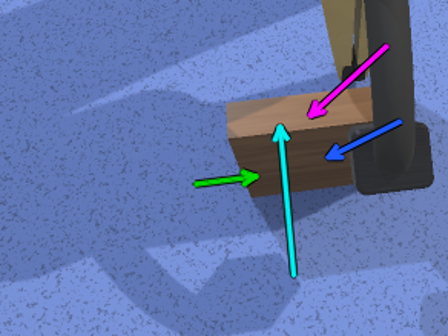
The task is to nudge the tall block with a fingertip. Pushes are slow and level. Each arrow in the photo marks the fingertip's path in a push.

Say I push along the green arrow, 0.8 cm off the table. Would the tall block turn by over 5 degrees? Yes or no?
No
